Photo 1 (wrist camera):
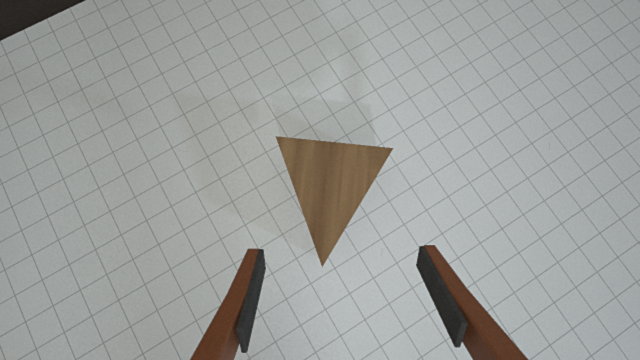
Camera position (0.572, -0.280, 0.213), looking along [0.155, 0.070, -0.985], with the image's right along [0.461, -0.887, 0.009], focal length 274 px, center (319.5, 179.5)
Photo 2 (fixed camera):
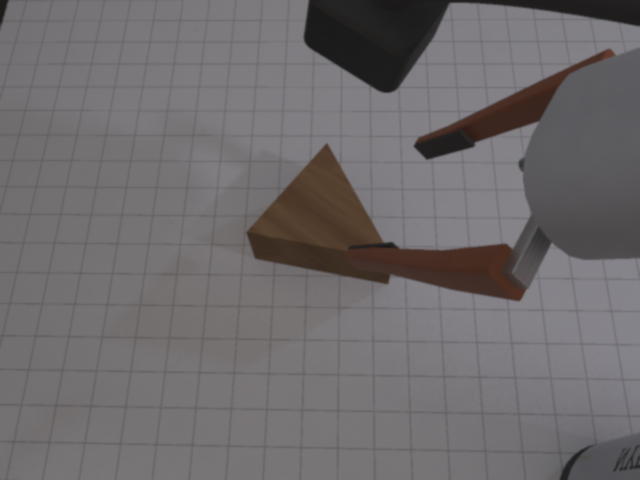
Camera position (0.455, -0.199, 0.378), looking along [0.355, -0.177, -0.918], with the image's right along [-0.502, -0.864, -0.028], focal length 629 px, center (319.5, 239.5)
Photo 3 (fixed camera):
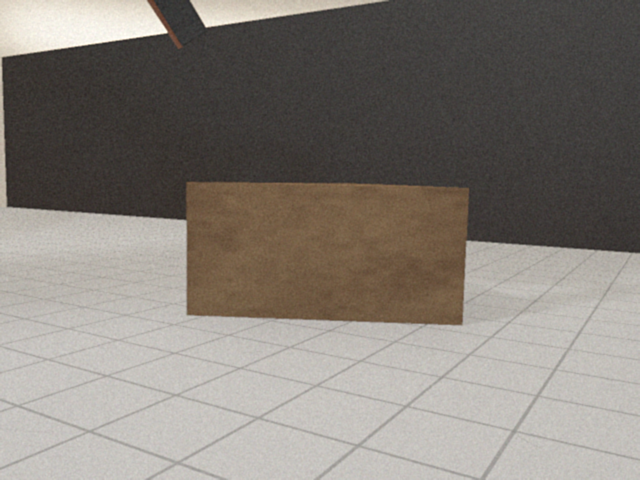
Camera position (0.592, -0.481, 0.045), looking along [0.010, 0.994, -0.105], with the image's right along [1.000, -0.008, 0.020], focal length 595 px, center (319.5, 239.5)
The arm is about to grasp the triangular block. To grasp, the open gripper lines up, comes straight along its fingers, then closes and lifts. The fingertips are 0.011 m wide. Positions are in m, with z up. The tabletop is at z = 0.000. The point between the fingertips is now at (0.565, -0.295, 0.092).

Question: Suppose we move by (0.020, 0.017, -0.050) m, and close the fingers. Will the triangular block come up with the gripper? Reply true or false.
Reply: false

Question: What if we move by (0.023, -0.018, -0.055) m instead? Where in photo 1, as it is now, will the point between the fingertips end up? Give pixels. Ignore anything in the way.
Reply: (375, 228)

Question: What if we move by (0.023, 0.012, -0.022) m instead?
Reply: (336, 201)

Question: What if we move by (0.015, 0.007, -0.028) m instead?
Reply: (338, 220)

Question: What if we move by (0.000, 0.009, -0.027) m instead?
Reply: (321, 243)

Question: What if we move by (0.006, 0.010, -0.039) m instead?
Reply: (324, 231)

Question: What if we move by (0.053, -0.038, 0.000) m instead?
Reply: (469, 189)

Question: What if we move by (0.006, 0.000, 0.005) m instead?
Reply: (348, 245)
